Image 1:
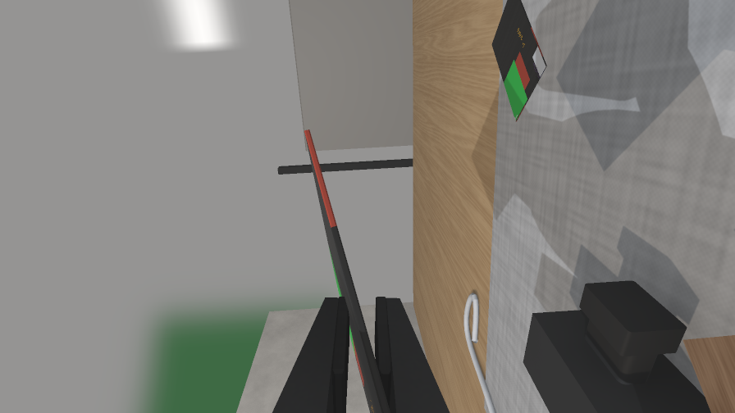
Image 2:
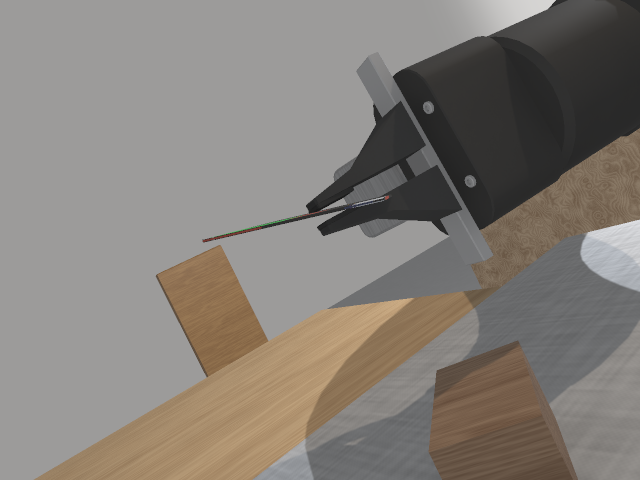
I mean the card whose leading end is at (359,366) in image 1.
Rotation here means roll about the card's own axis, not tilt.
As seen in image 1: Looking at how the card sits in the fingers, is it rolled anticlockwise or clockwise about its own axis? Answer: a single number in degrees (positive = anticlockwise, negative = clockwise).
16.7
